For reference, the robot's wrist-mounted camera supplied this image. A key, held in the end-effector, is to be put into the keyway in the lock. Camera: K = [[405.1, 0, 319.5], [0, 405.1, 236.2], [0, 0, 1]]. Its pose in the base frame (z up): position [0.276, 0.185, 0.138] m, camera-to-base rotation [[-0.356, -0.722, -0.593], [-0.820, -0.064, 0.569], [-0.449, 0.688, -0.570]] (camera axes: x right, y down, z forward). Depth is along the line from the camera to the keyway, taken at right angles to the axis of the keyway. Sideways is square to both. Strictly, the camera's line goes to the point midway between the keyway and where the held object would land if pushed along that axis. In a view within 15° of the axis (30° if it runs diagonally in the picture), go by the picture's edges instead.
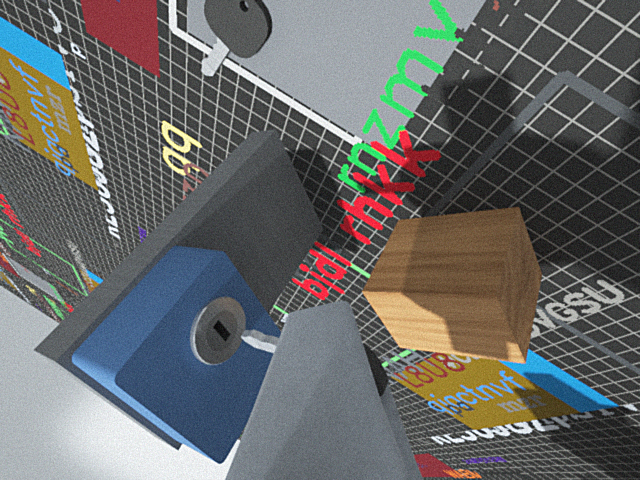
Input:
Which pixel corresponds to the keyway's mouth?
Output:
[222, 330]

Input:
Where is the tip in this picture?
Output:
[244, 335]

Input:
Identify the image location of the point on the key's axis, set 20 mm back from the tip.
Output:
[291, 348]

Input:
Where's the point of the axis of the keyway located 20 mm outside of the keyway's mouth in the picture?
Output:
[264, 343]

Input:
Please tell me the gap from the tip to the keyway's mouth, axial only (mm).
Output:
11

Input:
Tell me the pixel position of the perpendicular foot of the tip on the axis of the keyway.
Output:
[245, 337]

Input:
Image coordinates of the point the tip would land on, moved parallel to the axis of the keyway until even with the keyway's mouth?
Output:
[221, 328]

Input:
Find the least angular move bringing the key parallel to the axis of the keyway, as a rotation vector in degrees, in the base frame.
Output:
[0, 0, 0]

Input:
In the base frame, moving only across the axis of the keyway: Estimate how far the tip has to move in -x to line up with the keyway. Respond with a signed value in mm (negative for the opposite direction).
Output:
1

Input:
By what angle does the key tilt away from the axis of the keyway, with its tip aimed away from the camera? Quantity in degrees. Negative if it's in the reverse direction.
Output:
0.3

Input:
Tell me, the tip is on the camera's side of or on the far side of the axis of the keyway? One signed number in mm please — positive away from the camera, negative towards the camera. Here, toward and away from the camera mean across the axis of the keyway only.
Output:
-1

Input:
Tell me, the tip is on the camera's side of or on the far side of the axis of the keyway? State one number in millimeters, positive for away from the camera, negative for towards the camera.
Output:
-1

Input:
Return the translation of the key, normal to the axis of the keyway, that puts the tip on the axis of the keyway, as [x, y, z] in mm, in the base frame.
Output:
[-0.9, 0.0, 0.2]

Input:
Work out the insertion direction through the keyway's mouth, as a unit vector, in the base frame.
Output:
[0.00, 1.00, 0.00]

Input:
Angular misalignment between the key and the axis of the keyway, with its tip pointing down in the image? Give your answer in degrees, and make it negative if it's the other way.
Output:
0.1
